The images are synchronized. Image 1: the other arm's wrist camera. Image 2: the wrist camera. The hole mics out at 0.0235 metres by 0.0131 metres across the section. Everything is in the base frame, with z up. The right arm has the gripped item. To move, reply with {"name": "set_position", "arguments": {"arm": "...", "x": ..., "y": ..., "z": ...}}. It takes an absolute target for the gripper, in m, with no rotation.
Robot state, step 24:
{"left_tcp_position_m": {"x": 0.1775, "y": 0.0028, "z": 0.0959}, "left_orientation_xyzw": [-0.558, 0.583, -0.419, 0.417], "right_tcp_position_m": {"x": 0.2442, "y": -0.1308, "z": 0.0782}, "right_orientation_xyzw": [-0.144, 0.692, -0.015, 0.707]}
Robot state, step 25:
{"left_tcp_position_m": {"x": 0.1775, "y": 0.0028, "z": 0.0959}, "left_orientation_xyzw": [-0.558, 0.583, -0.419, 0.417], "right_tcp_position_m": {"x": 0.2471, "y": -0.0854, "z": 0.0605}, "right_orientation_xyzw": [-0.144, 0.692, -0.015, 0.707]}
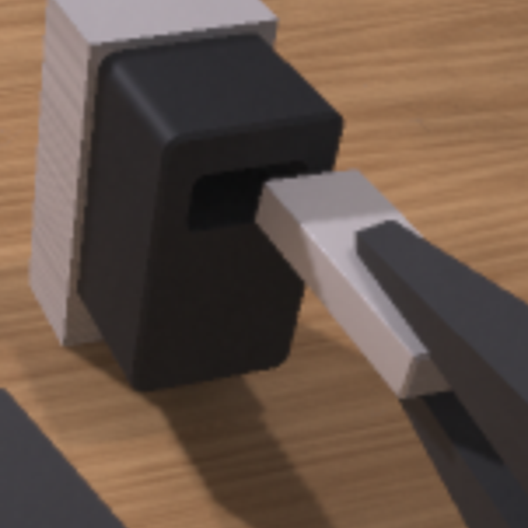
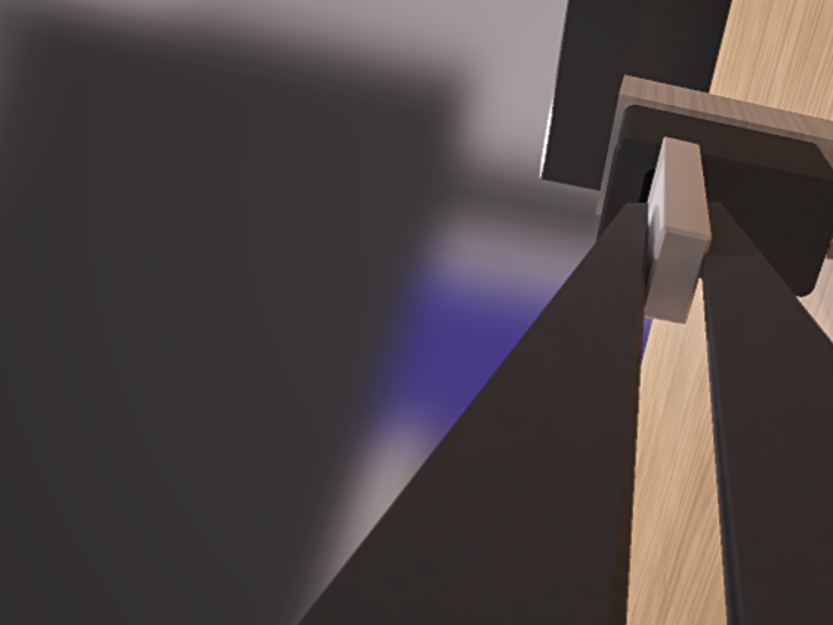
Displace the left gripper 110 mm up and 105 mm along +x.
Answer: {"name": "set_position", "arguments": {"arm": "left", "x": 0.2825, "y": 0.0028, "z": 0.2059}}
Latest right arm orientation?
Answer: [-0.144, 0.692, -0.015, 0.707]
